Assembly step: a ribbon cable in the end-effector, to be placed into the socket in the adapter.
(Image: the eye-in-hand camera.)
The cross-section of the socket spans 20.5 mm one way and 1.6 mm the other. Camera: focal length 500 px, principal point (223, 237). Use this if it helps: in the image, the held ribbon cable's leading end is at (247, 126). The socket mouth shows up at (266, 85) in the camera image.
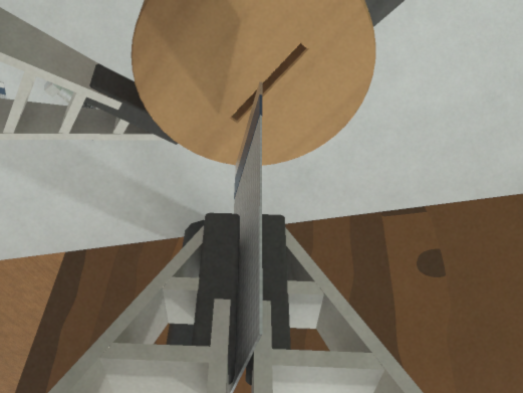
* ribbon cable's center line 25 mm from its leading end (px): (245, 222)
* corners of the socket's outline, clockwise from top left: (300, 43), (307, 49), (237, 121), (231, 117)
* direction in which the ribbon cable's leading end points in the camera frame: [0.05, -0.75, 0.66]
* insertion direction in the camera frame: [0.04, -0.74, 0.67]
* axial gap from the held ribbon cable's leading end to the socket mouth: 9 mm
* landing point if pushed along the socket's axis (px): (248, 100)
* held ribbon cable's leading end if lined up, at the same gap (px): (267, 111)
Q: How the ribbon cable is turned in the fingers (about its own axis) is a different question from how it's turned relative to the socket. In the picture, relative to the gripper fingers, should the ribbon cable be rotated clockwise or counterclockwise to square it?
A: It should be rotated counterclockwise.
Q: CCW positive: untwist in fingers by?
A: +12°
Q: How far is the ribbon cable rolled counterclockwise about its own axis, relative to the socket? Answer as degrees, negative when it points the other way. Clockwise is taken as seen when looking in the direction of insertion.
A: 26
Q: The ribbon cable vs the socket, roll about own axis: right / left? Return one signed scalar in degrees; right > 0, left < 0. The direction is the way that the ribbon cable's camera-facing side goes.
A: -26
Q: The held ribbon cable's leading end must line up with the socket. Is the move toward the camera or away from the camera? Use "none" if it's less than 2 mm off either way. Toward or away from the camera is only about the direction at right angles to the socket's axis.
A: toward
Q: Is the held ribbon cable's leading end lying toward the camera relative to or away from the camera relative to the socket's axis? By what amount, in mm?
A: 3 mm away
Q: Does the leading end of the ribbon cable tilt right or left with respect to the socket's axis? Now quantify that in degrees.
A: 0 deg
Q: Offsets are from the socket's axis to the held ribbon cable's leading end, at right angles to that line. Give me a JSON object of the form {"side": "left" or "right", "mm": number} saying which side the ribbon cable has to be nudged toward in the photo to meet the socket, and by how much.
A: {"side": "right", "mm": 4}
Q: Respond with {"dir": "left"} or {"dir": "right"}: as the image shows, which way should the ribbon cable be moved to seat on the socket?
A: {"dir": "right"}
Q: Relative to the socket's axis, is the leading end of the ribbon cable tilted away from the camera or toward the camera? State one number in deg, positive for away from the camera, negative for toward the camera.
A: 0
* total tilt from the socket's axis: 0 deg
